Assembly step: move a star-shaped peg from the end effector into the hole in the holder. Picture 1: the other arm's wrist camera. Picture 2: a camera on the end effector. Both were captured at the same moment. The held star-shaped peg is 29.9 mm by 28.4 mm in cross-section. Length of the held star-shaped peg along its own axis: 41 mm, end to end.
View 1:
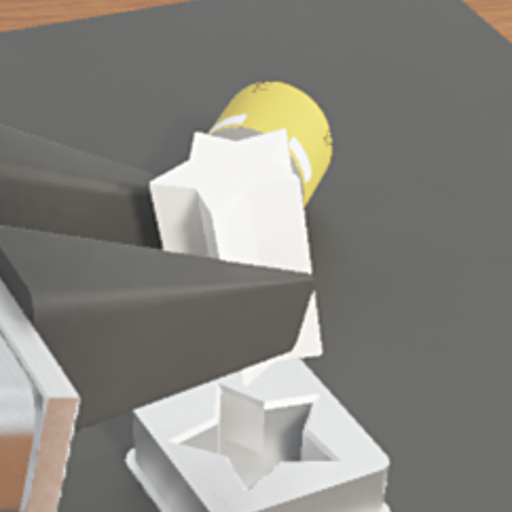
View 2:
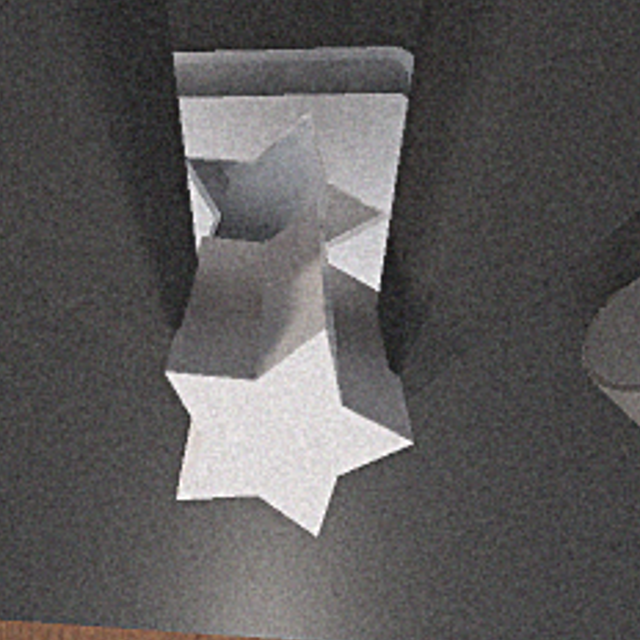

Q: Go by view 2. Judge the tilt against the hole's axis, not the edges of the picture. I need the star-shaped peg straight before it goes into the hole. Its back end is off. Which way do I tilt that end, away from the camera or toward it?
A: Away from the camera.
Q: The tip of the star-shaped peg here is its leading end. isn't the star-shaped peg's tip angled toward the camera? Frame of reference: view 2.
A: no
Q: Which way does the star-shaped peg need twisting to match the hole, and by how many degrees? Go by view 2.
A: Counterclockwise, 3°
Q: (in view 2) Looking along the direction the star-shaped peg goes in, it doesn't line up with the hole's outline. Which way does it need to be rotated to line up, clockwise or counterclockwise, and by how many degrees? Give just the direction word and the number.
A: counterclockwise 3
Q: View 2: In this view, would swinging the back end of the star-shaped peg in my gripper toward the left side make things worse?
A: No
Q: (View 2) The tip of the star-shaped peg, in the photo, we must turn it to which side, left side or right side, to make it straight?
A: right
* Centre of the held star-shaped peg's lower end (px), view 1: [257, 340]
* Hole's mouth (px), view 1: [258, 433]
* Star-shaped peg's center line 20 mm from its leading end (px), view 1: [244, 260]
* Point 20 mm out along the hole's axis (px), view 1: [262, 360]
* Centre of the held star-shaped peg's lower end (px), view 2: [283, 291]
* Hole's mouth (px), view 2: [277, 217]
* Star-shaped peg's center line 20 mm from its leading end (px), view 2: [281, 352]
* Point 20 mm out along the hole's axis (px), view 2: [268, 278]
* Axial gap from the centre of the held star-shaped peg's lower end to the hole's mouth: 23 mm
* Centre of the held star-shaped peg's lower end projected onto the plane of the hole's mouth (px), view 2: [291, 218]
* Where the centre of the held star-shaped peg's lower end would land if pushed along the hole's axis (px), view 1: [254, 426]
